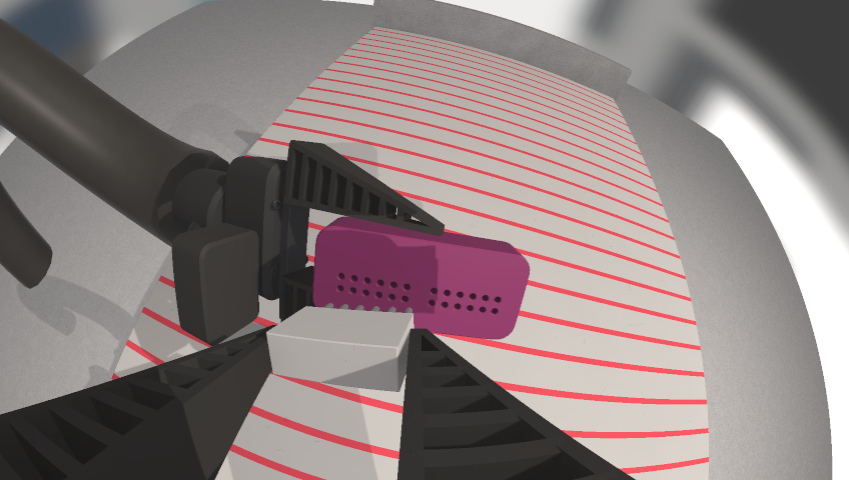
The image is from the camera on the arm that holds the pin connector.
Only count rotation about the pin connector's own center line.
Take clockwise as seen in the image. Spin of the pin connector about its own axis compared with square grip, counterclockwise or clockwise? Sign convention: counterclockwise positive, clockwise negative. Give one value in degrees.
-1
